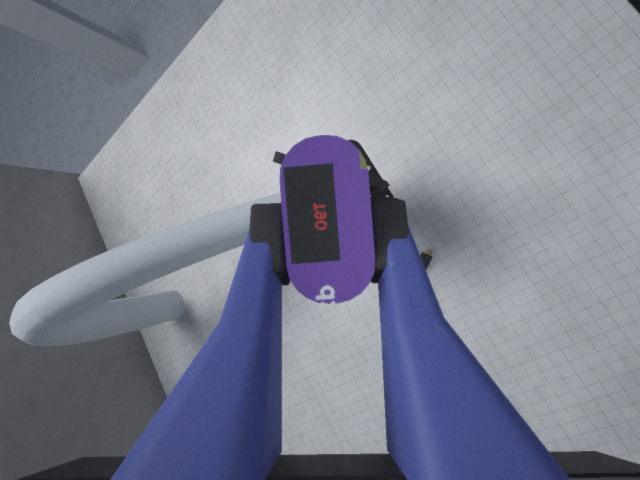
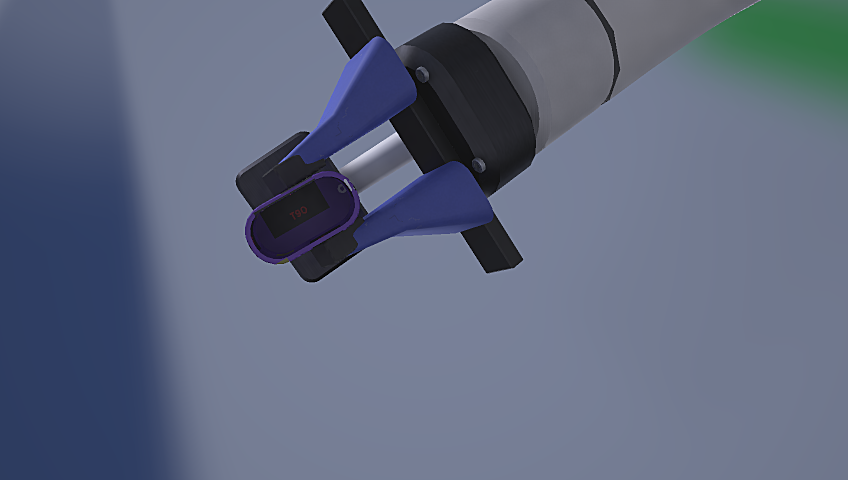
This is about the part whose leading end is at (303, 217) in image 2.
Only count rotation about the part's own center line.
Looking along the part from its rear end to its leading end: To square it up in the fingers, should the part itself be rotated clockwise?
yes
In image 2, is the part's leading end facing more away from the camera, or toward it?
toward
